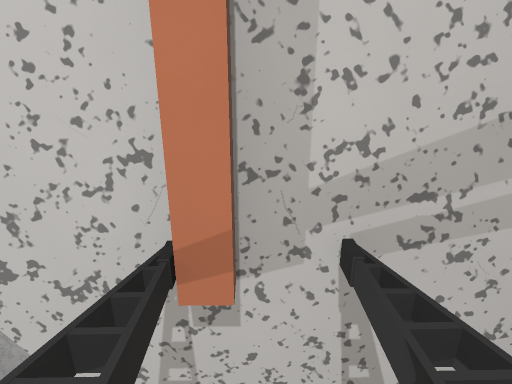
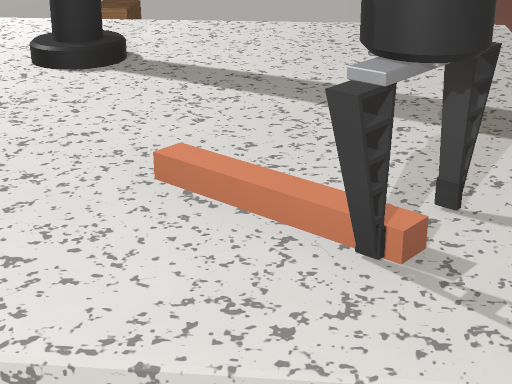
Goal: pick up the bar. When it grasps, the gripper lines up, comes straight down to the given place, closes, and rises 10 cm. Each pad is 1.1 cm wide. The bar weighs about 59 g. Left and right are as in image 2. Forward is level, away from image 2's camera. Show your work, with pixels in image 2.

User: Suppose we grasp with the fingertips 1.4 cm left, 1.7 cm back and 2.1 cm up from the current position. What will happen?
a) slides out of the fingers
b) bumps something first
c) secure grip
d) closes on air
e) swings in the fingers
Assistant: Open fingertips: (348, 226) and (427, 182)
Their height above the table: 2.3 cm
Way in: clear.
Between the pads: nothing. They close 0.6 cm short of it.
Answer: d
